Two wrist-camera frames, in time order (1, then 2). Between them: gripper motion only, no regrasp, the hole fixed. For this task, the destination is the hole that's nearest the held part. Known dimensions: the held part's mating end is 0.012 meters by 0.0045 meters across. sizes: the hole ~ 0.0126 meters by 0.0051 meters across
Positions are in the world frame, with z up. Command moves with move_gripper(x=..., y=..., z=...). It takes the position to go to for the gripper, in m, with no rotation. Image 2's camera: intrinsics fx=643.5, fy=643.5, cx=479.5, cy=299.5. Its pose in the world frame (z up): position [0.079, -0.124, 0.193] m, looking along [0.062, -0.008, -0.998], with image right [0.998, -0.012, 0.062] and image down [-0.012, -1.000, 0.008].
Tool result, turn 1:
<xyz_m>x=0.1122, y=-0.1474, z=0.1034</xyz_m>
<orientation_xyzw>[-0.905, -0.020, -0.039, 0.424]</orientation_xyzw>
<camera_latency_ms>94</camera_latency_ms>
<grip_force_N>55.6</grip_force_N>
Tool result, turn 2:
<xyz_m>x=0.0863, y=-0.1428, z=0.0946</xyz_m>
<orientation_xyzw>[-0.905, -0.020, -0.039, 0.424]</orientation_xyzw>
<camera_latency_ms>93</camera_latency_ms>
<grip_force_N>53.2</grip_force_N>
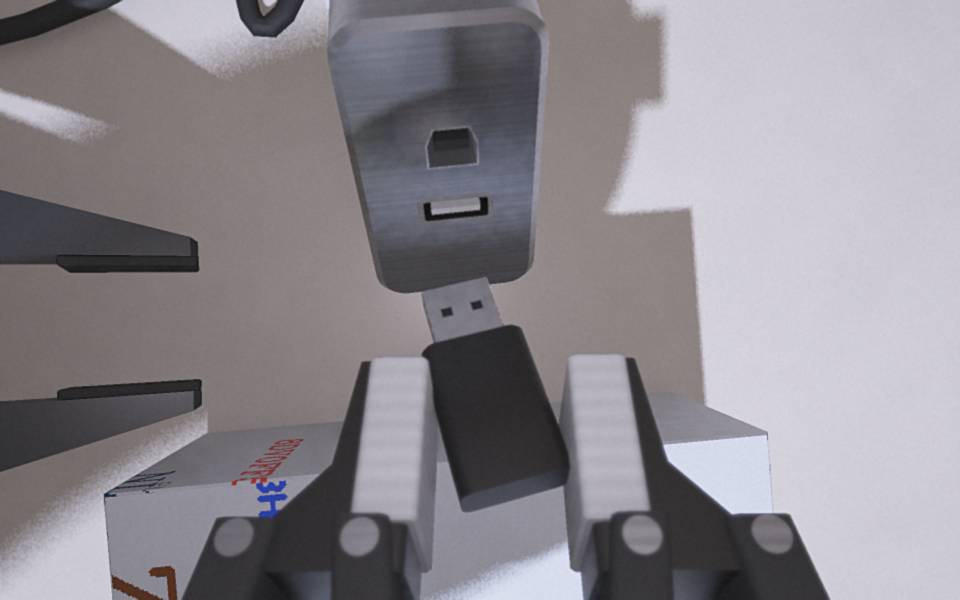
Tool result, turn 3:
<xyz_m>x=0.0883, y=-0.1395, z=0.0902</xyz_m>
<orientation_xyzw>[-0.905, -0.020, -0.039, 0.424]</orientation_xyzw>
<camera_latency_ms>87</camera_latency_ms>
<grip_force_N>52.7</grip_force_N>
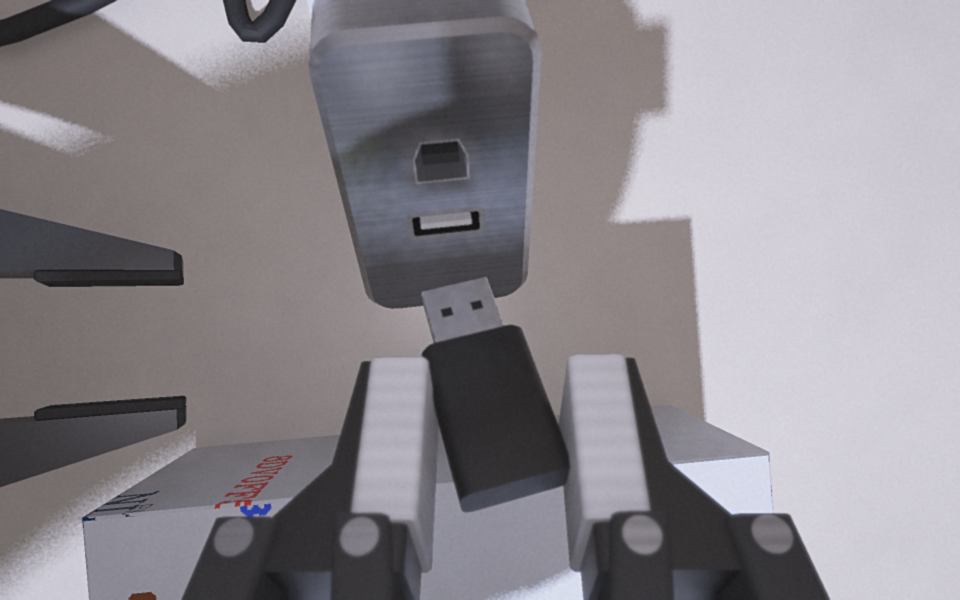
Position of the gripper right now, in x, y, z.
x=0.0883, y=-0.1395, z=0.0902
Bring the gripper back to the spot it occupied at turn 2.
move_gripper(x=0.0863, y=-0.1428, z=0.0946)
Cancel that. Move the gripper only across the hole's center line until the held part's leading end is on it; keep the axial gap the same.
move_gripper(x=0.0881, y=-0.1374, z=0.0929)
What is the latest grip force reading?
52.7 N
